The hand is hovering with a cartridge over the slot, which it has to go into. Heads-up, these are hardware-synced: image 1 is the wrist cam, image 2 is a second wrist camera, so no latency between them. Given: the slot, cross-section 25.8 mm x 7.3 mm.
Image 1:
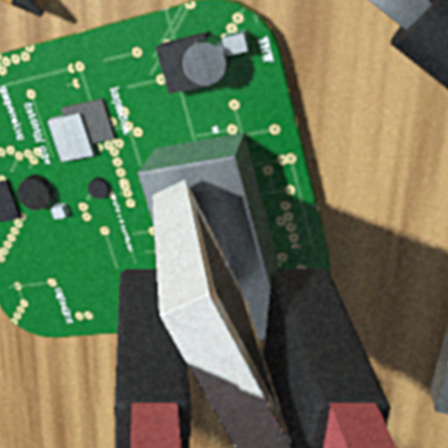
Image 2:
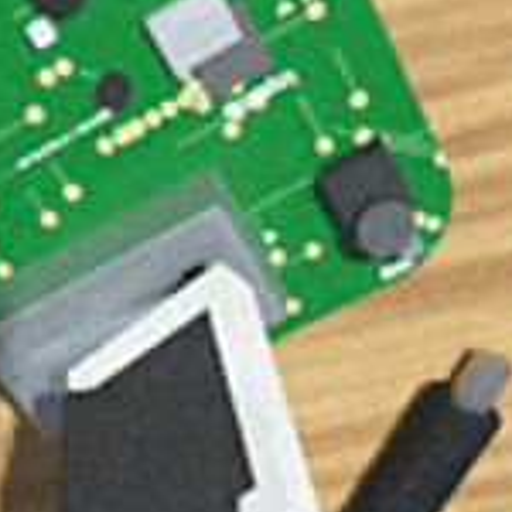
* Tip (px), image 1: (199, 246)
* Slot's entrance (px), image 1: (210, 257)
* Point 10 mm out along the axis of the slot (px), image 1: (200, 288)
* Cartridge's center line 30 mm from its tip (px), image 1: (222, 352)
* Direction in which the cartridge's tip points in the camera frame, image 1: [0.00, -0.25, 0.97]
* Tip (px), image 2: (157, 330)
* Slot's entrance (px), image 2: (127, 330)
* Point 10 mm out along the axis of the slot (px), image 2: (127, 372)
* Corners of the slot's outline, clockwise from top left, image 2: (26, 354), (202, 261), (230, 306), (58, 395)
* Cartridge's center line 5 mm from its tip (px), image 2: (164, 359)
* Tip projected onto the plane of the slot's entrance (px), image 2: (156, 314)
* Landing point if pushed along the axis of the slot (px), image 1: (204, 235)

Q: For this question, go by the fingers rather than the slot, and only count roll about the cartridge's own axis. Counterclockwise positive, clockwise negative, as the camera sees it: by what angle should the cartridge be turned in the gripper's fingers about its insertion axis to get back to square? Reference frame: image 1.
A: -27°

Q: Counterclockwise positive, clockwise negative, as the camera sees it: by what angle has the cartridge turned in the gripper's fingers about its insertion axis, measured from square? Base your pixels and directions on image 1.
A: 27°

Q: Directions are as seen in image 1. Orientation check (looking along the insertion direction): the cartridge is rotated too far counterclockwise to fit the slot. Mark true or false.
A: True

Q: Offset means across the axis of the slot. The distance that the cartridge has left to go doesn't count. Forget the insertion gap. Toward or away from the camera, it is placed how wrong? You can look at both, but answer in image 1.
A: Too much toward the camera

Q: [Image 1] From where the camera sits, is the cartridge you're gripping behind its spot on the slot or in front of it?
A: In front

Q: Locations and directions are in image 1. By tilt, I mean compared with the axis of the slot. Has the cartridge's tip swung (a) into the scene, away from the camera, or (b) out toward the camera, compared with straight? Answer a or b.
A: a

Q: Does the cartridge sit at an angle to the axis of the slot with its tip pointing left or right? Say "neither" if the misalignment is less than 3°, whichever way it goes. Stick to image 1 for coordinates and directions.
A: Left

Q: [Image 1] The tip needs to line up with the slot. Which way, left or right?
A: Right

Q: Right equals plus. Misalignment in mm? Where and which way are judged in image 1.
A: -2 mm

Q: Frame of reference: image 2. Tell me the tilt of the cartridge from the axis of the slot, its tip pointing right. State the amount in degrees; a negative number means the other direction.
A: -8

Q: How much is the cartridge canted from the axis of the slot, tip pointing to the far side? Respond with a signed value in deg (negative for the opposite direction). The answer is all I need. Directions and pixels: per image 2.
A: -15
